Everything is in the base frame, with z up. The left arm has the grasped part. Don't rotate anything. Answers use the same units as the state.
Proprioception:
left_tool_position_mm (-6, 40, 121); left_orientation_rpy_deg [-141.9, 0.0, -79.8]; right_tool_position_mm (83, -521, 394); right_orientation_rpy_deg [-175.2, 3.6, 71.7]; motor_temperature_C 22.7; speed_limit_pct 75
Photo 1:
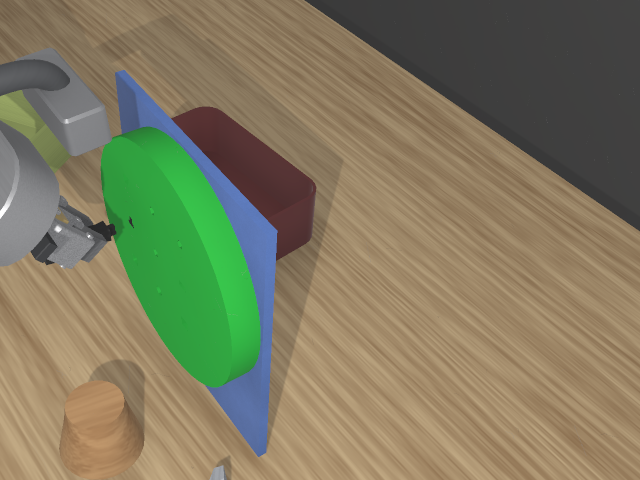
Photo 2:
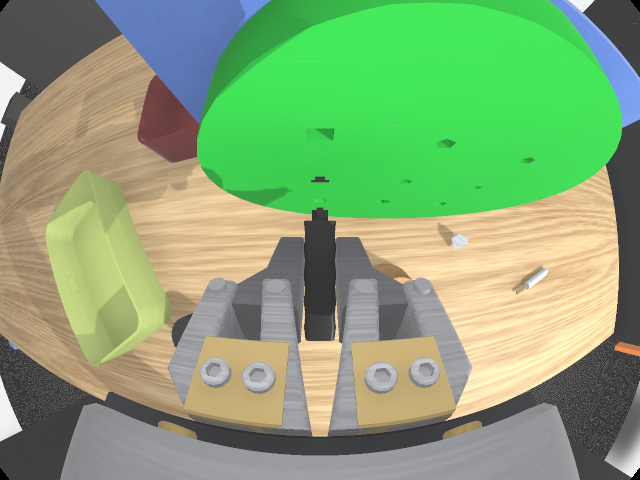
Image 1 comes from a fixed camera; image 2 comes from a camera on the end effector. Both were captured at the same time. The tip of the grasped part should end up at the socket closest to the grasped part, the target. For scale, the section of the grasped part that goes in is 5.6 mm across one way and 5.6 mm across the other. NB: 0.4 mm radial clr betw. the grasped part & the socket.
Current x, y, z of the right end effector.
(83, -521, 394)
